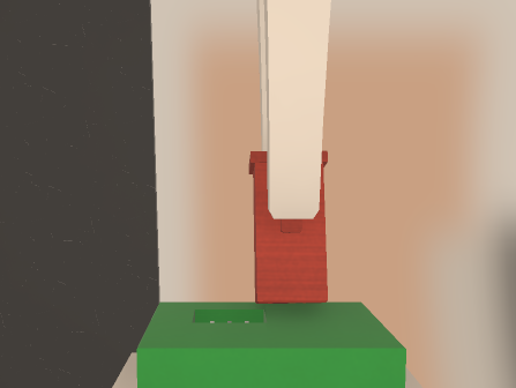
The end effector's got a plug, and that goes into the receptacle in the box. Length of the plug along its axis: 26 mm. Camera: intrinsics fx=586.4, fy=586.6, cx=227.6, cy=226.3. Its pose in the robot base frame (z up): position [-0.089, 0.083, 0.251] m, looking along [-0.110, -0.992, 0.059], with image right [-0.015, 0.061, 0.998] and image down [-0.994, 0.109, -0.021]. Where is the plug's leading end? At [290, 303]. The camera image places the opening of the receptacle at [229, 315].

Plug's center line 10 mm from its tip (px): [288, 246]
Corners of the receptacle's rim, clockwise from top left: [194, 309], [263, 309], [267, 322], [191, 322]
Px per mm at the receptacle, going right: 5.9
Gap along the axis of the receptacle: 1.2 mm
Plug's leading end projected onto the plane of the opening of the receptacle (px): [290, 309]
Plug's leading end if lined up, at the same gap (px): [229, 308]

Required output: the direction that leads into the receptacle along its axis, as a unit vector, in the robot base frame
[-1.00, 0.00, -0.01]

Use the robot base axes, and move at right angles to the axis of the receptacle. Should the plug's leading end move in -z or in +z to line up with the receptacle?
-z

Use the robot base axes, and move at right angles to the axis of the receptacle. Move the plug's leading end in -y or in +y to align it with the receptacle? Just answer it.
+y

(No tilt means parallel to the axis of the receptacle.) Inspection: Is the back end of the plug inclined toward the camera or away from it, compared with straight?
The back end is inclined 15° away from the camera.

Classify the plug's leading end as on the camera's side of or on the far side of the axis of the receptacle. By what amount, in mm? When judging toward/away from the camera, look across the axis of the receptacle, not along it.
Far side, 4.6 mm

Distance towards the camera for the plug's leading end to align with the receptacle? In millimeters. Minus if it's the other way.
4.6

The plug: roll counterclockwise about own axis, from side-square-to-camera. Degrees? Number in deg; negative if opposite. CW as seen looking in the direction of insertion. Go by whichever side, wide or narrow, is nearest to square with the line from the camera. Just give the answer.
6

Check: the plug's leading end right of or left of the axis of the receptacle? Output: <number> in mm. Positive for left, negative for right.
-10.5

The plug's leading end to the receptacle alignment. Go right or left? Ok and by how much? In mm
Left, 10.5 mm
